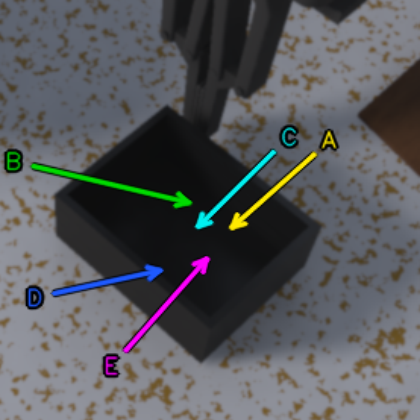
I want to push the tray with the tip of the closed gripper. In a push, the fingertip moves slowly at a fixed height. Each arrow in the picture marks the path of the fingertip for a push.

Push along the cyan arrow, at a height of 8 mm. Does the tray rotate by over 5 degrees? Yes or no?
No
